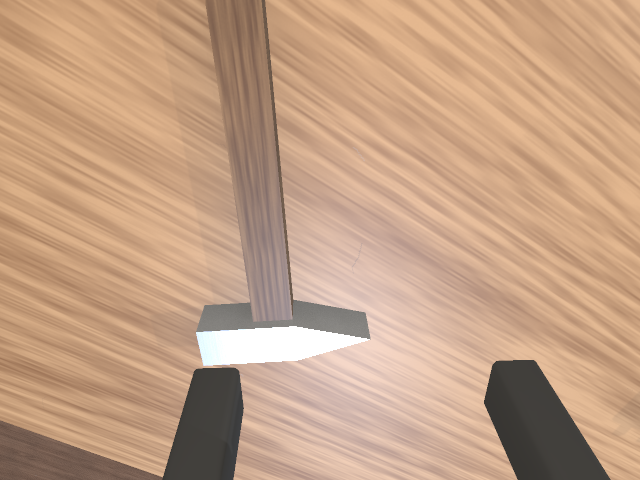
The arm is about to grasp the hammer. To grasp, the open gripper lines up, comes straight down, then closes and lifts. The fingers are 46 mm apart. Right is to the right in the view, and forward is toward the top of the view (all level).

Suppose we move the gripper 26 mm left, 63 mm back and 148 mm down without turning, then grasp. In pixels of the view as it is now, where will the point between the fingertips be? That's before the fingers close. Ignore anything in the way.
(279, 263)

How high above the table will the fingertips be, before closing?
3 mm

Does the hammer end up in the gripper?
Yes

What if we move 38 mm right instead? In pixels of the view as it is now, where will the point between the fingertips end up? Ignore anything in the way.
(564, 377)

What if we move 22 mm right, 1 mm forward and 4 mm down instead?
(471, 358)

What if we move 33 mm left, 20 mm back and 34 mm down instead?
(225, 346)

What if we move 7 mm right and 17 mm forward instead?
(409, 307)

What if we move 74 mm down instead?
(338, 215)

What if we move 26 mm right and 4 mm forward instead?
(505, 364)
